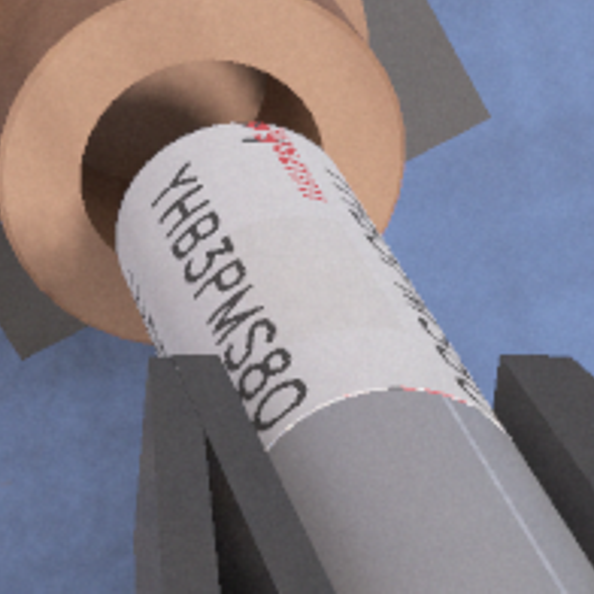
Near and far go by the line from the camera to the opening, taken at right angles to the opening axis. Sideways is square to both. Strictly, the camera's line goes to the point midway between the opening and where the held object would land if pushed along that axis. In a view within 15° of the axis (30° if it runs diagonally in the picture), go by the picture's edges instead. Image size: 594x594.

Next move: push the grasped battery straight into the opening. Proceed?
Yes. It's lined up and straight, so push it straight in.
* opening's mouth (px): (201, 171)
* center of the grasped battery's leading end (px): (232, 226)
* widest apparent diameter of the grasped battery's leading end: 239 px
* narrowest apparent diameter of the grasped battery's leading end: 206 px
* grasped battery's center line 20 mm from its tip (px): (329, 410)
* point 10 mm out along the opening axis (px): (242, 249)
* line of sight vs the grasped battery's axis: 32°
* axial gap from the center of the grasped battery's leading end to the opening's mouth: 7.1 mm
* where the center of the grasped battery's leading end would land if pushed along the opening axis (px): (204, 172)
